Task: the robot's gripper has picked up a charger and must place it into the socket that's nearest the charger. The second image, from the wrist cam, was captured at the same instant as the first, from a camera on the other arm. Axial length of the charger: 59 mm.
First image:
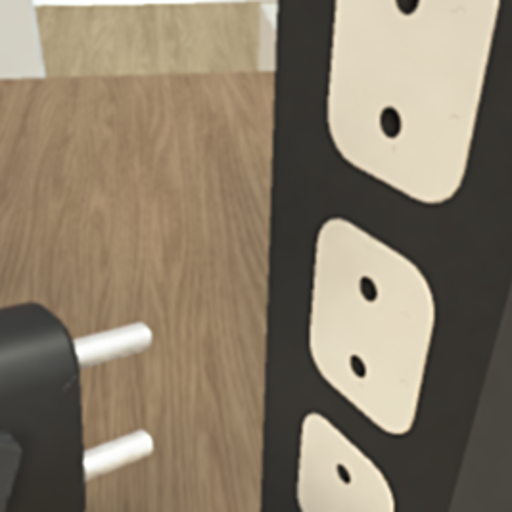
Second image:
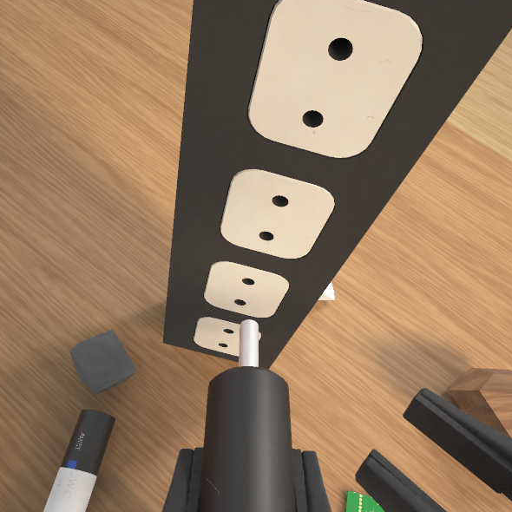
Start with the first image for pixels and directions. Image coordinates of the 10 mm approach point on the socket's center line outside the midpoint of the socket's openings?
(322, 346)

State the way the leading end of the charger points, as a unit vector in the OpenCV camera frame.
[0.73, -0.22, 0.65]

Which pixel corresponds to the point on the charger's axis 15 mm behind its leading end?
(63, 418)

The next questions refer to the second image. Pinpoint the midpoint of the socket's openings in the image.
(272, 219)

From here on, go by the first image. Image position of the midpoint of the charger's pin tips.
(145, 390)

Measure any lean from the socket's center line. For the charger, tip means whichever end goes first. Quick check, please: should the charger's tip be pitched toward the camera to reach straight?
Yes

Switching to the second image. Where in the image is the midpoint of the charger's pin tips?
(248, 346)

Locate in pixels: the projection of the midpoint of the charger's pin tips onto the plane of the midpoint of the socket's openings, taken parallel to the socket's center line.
(277, 206)

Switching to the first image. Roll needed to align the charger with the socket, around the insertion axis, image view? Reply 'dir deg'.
cw 11.8

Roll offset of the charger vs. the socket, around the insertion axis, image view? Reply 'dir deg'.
ccw 11.8

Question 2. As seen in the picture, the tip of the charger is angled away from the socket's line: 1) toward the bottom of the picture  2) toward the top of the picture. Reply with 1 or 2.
1

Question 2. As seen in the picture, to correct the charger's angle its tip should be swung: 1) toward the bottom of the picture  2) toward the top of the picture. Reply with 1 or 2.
2

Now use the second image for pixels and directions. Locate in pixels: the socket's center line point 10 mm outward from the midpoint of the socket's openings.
(267, 244)

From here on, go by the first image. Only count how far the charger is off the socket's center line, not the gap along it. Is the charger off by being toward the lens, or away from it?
Toward the lens, 4.7 mm.

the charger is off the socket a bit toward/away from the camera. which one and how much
toward, 4.7 mm

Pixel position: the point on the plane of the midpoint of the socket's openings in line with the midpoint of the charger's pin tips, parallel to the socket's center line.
(365, 299)

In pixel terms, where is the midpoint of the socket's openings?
(362, 329)

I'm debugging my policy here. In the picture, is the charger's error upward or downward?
Upward

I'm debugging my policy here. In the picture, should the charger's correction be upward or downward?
Downward
